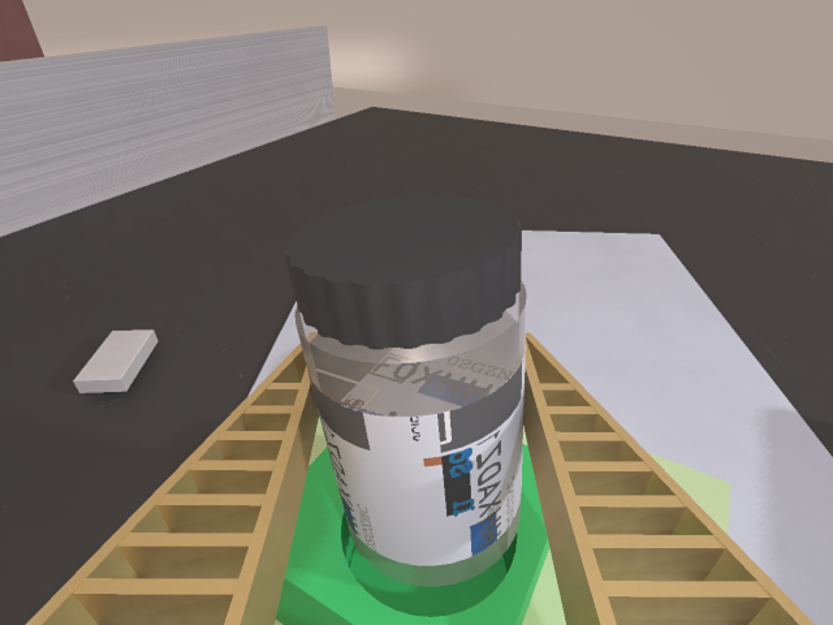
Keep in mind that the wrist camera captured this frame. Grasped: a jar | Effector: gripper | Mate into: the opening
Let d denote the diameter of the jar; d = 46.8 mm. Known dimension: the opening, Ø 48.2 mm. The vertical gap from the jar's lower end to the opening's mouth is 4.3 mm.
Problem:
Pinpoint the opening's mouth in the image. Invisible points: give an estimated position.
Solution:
(428, 521)

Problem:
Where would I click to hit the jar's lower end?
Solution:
(433, 505)

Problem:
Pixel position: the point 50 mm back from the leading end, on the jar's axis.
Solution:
(416, 358)

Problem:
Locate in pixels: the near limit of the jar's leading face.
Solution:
(431, 582)

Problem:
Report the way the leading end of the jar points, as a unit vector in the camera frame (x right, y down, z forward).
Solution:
[0.09, 0.86, 0.51]

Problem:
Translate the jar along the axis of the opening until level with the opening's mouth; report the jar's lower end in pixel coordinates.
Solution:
(433, 514)

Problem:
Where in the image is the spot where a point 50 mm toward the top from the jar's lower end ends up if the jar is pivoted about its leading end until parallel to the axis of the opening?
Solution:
(437, 368)

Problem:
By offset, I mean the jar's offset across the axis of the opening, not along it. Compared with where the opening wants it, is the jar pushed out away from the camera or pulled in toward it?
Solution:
Pushed out

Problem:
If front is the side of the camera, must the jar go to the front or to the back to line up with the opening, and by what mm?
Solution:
To the front, 2.2 mm.

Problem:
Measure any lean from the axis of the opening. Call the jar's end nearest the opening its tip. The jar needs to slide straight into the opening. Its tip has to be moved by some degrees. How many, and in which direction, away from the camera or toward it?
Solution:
4 degrees, away from the camera.

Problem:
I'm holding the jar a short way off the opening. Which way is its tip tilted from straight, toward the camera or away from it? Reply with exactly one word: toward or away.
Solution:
toward

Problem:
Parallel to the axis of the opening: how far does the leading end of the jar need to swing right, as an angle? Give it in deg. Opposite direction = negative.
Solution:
-5

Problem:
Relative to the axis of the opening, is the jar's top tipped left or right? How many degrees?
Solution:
left, 5 degrees
